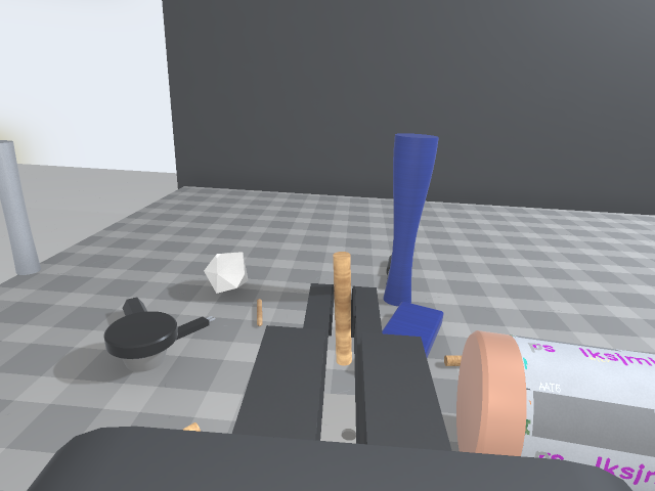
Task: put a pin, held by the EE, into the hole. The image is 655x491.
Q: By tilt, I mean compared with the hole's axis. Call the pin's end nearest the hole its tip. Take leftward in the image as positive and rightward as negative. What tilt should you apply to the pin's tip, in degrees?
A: 4.3°

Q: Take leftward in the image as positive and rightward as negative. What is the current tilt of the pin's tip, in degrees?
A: -4.3°

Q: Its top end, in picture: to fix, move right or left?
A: right

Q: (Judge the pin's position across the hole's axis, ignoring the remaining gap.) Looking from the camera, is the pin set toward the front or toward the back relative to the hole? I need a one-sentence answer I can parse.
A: It is set toward the back.

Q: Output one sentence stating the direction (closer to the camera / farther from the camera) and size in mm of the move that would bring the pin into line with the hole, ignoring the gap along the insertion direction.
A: Move it 1.0 mm closer to the camera.

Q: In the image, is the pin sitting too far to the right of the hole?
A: No

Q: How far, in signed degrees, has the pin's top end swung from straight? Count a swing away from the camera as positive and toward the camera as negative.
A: -2.0°

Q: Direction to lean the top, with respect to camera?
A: Away from the camera.
